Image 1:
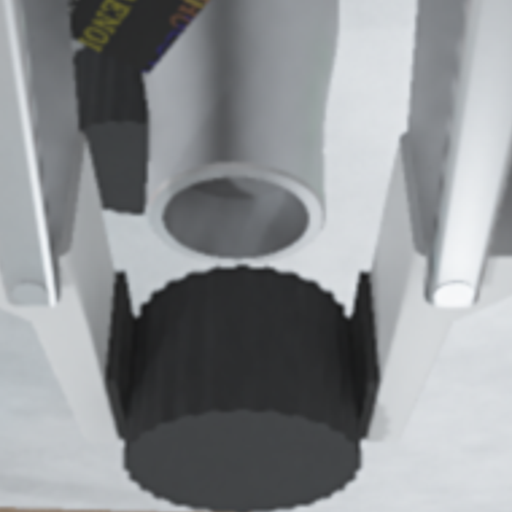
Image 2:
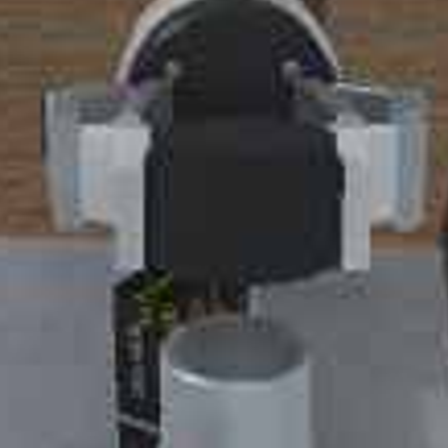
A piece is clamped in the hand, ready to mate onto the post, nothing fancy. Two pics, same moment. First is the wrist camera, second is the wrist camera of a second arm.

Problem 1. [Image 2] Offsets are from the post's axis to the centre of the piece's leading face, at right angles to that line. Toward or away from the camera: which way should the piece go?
Away from the camera

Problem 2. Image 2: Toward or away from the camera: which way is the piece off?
Toward the camera

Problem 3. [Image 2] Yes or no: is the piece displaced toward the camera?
Yes

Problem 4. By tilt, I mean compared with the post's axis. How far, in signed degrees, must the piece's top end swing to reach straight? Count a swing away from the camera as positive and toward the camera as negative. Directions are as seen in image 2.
-8.5°

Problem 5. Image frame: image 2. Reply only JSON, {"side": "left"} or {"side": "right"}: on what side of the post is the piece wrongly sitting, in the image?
{"side": "right"}

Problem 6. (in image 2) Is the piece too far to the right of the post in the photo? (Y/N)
Y

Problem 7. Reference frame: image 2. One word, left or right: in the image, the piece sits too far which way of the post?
right
